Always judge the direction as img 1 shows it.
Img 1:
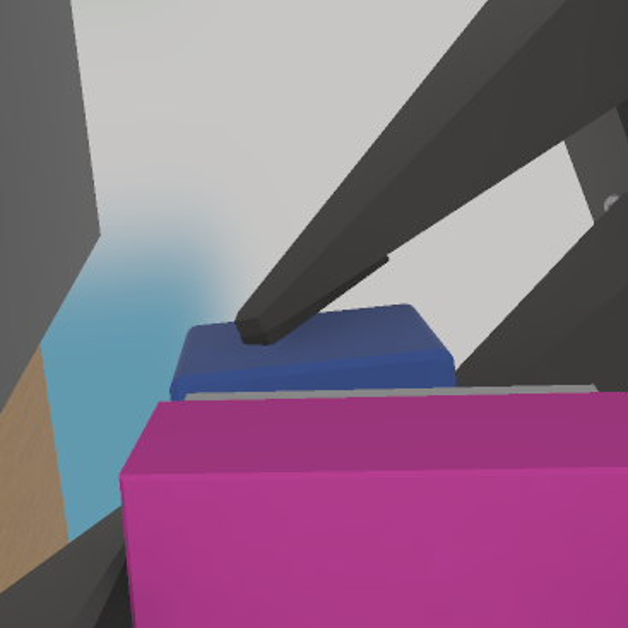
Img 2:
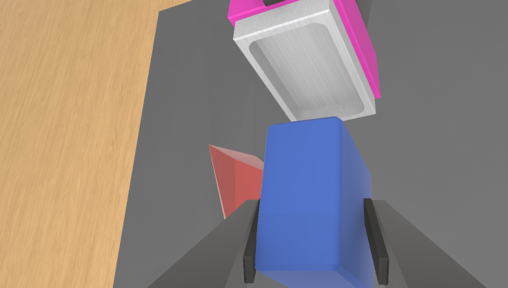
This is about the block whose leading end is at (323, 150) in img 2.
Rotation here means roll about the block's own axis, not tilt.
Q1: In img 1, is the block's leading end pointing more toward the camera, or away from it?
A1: Toward
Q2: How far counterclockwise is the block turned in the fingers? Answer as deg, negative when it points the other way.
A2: -18
